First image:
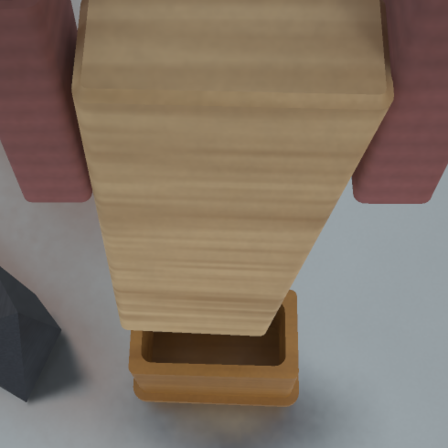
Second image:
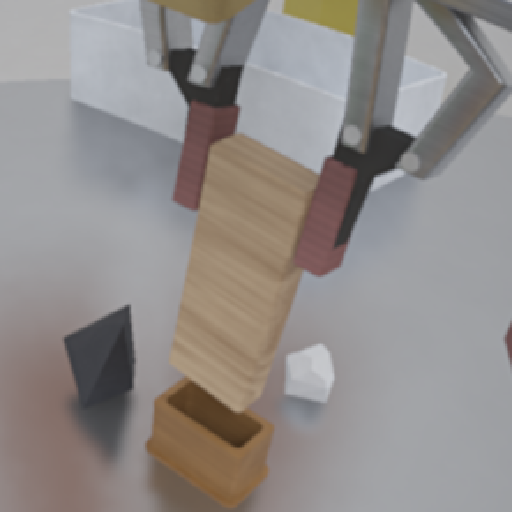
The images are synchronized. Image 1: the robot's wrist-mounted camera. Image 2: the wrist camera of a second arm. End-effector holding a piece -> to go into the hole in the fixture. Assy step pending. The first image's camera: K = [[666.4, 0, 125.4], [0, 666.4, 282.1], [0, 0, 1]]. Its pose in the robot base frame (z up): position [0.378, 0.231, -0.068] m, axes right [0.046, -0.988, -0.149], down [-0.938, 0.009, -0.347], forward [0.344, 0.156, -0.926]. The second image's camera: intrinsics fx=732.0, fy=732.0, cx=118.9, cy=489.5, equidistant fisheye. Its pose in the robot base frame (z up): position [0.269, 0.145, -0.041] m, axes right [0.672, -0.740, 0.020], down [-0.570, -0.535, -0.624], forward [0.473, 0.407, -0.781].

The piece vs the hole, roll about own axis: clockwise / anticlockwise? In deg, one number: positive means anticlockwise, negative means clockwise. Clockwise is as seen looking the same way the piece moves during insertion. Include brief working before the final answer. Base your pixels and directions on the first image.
Across its tip, its midline runs from (126, 300) to (261, 306)
Matched to the hole, that would run from (126, 300) to (261, 306)
So it's rolled about 0°
Answer: 0
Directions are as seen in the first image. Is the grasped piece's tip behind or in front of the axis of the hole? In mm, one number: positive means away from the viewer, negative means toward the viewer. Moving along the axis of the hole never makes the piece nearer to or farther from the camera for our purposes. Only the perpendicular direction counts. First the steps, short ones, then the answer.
The first image: tip at (193, 303), hole at (212, 331)
The second image: tip at (214, 379), hole at (214, 413)
Let g be the gap along the axis, d the offset away from the first image's camera, and s the offset to the right in the first image
s ≈ -3.3 mm
In the first image it looks 6.3 mm out along the axis: 0.28 g + 0.96 d + 0.04 s = 6.3
In the second image it looks 11.2 mm out along the axis: 0.71 g + 0.65 d - 0.27 s = 11.2
Solving: g = 11.4 mm, d = 3.4 mm
Answer: +3.4
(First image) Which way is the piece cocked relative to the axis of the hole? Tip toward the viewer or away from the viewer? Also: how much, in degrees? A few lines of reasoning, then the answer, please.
Tip at (193, 303)
50 mm back along its center line: (209, 196)
If it were straight, that would be at (174, 193)
The difference has a component of 7.4 px toward the viewer
At about 6.17 px/mm, that's 7.4 / 6.17 = 1.2 mm
Its back end leans asin(1.2 / 50) = 1° that way, so its tip points away from the viewer
Answer: 1° away
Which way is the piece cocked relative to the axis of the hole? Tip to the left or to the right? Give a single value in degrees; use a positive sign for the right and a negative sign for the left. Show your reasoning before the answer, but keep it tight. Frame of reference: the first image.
Tip at (193, 303)
50 mm back along its center line: (209, 196)
If it were straight, that would be at (174, 193)
The difference has a component of 33.8 px to the right
At about 6.99 px/mm, that's 33.8 / 6.99 = 4.8 mm
Its back end leans asin(4.8 / 50) = 6° that way, so its tip points to the left
Answer: -6
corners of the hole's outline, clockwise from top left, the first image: (144, 298), (284, 300), (286, 366), (140, 362)
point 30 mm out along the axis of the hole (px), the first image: (208, 286)
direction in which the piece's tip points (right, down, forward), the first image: [0.05, 0.34, 0.94]
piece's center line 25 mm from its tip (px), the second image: (229, 323)
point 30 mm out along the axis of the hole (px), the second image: (225, 345)
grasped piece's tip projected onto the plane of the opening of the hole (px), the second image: (210, 403)
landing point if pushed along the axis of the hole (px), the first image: (196, 319)
